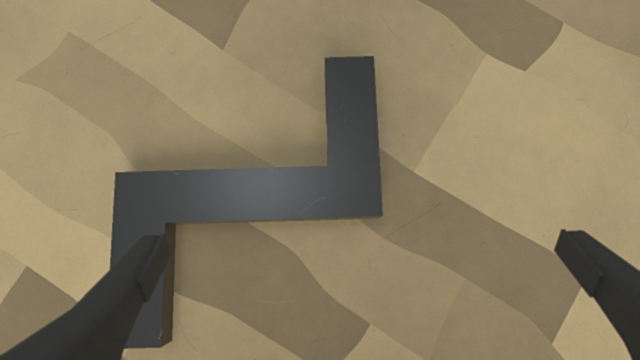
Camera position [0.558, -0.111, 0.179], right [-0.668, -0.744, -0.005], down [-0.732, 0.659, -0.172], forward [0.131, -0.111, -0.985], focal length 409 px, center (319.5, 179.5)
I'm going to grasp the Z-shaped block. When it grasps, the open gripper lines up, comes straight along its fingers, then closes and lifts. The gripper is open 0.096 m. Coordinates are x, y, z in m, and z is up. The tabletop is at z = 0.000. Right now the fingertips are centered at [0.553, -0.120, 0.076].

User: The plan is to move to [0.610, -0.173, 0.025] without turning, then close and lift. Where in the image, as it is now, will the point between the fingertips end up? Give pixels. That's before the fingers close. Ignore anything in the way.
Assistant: [350, 49]

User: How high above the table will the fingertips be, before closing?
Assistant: 0.025 m

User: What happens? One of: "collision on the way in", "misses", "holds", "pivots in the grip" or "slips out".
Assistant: misses

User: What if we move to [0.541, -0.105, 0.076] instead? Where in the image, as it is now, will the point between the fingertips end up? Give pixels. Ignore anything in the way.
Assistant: [348, 320]

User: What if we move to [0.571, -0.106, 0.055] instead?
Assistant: [281, 231]
